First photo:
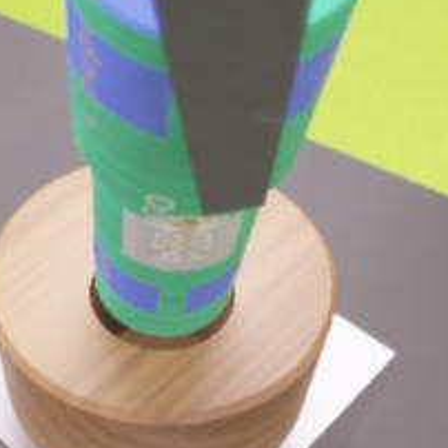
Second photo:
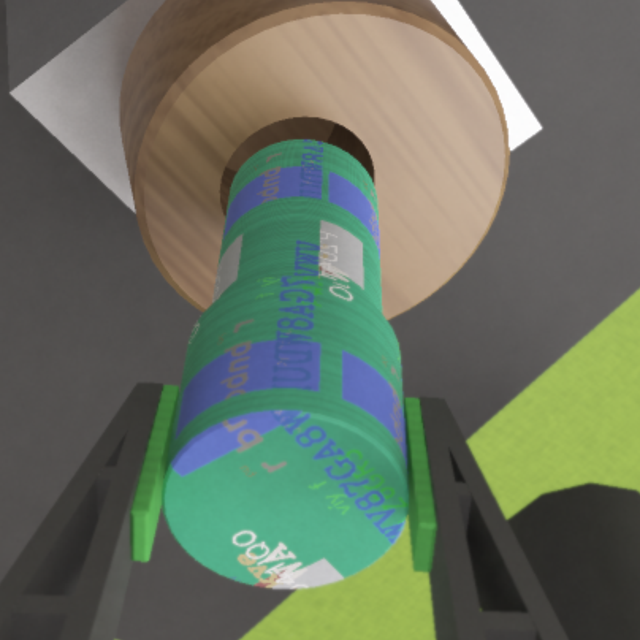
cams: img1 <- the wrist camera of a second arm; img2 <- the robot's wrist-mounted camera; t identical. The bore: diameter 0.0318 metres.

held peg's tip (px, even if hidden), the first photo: [163, 275]
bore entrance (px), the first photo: [162, 290]
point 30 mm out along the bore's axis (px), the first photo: [167, 187]
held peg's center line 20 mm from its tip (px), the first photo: [170, 227]
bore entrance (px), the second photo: [298, 188]
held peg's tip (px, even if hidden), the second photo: [303, 200]
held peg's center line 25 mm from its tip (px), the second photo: [299, 270]
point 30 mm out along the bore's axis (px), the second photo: [332, 270]
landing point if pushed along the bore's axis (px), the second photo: [298, 188]
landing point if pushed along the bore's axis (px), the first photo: [162, 290]

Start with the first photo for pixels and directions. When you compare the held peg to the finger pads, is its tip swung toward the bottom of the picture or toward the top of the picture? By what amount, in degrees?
0°

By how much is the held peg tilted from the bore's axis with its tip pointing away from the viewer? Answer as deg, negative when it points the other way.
+13

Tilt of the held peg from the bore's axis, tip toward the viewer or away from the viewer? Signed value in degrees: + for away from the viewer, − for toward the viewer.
+13

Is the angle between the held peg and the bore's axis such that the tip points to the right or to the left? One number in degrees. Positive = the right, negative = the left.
-3

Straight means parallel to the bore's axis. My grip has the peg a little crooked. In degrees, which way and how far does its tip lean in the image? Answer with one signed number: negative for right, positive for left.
3°

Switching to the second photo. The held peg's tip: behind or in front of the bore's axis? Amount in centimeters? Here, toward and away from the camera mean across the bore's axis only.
0.0 cm
